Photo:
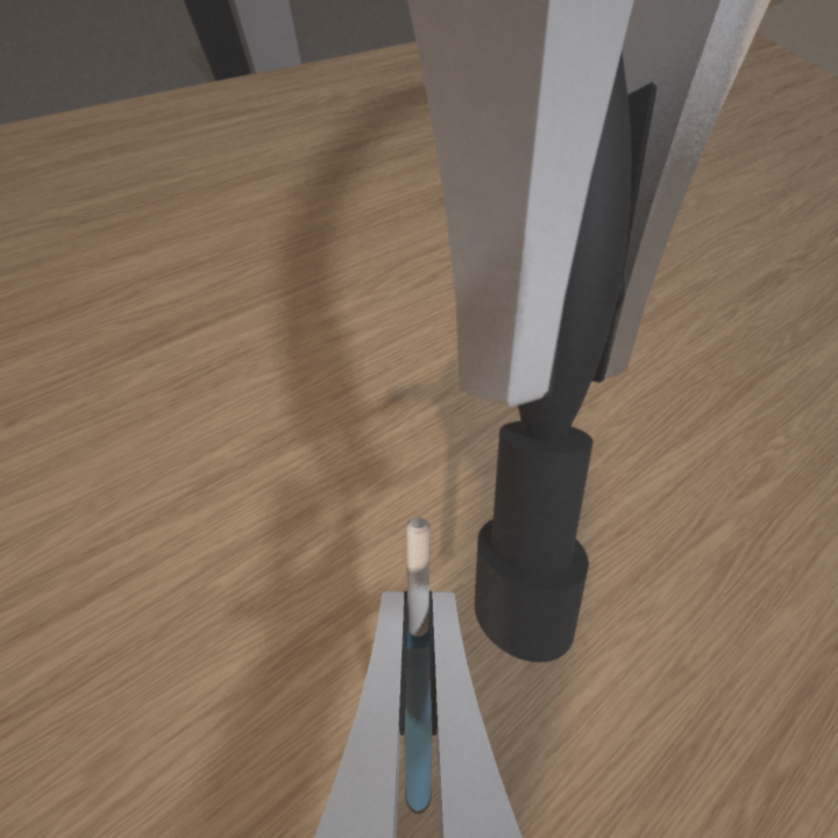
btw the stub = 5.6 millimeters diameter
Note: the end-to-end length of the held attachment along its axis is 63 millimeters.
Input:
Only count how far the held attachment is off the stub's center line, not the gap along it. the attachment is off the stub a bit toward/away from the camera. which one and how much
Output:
toward, 21 mm
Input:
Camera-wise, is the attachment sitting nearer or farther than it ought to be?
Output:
nearer
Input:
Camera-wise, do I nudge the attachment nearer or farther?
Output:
farther
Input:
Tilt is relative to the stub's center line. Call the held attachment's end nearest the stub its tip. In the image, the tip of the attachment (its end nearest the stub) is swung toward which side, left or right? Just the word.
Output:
right
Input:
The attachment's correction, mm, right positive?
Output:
-20 mm
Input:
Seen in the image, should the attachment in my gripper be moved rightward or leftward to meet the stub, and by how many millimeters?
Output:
Leftward, 20 mm
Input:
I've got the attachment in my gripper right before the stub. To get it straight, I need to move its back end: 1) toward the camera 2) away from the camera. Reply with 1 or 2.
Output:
1
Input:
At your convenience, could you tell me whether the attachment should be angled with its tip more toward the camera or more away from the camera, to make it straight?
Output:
Away
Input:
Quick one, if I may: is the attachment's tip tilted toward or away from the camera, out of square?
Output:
Toward
